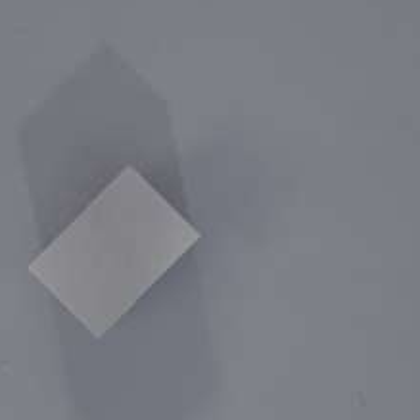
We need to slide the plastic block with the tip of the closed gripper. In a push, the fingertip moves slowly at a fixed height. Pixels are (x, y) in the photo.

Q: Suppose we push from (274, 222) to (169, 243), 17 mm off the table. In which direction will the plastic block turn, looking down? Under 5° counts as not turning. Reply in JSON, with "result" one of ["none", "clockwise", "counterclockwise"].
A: {"result": "none"}

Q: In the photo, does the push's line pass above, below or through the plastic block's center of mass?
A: Through it

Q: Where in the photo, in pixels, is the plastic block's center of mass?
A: (116, 252)

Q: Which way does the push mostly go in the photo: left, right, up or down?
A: left
